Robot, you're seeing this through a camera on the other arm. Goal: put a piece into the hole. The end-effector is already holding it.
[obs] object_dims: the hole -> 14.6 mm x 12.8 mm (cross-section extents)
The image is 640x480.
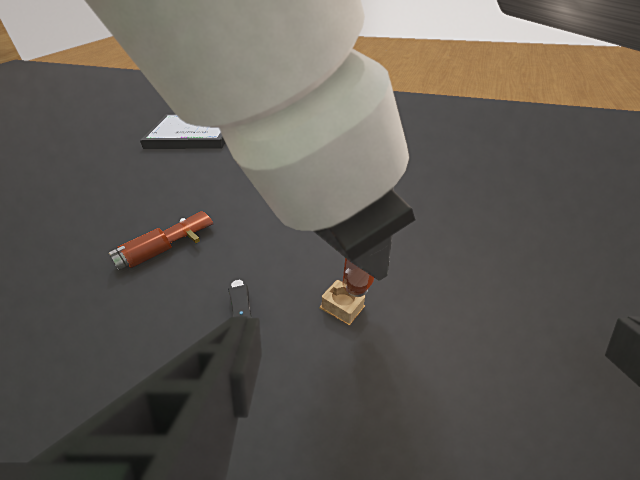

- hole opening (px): (343, 296)
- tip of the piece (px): (356, 288)
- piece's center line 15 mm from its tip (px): (359, 270)
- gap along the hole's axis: 10.6 mm
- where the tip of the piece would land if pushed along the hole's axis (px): (355, 301)
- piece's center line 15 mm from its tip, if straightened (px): (359, 269)

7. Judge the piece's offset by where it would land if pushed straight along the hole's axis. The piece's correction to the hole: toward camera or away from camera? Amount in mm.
Away from camera, 2.3 mm.

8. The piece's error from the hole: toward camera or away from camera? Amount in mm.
Toward camera, 2.3 mm.

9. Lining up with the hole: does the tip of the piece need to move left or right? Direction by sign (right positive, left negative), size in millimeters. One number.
-6.6

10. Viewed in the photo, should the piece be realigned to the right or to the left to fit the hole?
Left

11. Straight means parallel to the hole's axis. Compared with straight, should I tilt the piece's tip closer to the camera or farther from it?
Closer to the camera.

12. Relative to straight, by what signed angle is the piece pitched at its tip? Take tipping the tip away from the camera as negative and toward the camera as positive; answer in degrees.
-4°
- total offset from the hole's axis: 6.9 mm
